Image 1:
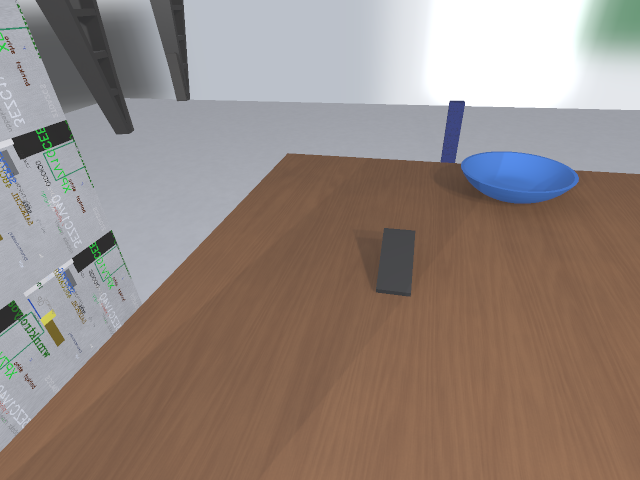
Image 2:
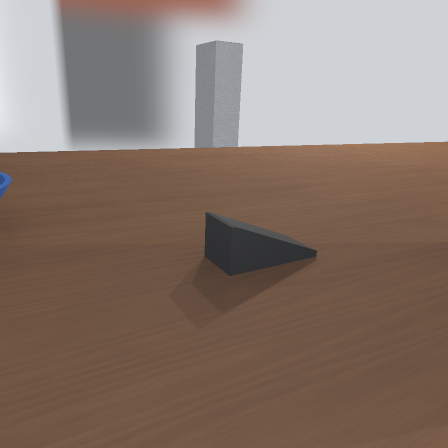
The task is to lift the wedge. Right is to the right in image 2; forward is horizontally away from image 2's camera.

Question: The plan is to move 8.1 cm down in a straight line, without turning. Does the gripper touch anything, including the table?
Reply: No.
